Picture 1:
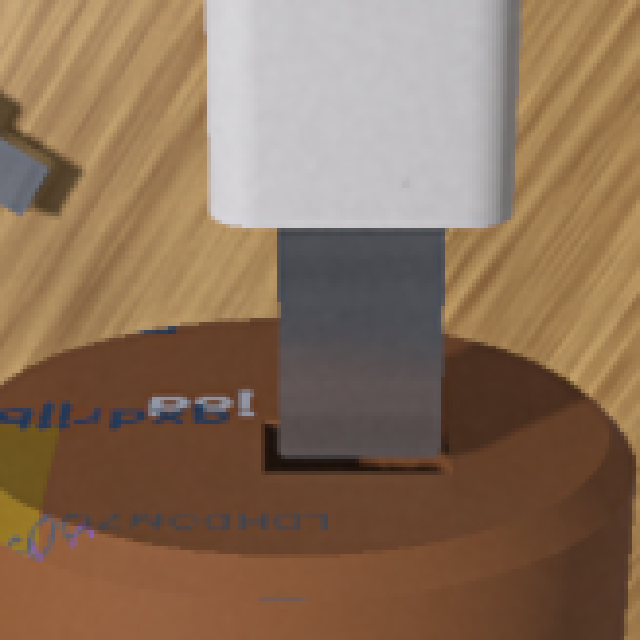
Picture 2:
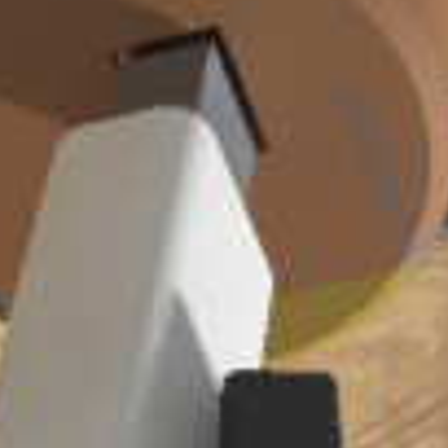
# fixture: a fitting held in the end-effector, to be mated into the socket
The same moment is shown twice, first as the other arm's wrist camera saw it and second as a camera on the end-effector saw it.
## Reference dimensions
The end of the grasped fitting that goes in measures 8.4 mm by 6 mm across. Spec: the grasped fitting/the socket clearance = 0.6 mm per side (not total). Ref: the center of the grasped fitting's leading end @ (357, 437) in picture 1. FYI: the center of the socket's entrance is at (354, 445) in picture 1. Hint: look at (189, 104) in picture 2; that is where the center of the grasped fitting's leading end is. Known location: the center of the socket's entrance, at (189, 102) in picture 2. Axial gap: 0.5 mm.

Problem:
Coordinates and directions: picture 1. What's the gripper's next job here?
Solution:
It's lined up and straight, so push it straight in.
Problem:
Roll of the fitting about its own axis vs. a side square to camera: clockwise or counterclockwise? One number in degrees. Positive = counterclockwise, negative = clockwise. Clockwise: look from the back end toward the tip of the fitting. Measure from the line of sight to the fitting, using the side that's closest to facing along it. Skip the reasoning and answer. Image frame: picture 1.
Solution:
1.8
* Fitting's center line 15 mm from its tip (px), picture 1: (360, 158)
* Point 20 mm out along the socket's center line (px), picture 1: (359, 68)
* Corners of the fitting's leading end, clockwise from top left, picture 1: (283, 417), (429, 417), (435, 457), (283, 457)
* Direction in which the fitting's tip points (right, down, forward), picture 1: [-0.01, 0.89, 0.45]
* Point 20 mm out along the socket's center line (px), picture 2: (149, 290)
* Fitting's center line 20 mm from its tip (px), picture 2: (149, 293)
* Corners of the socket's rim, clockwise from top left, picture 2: (109, 53), (217, 25), (267, 150), (162, 175)
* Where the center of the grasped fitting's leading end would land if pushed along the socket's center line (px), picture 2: (190, 99)
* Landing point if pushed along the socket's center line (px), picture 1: (357, 446)
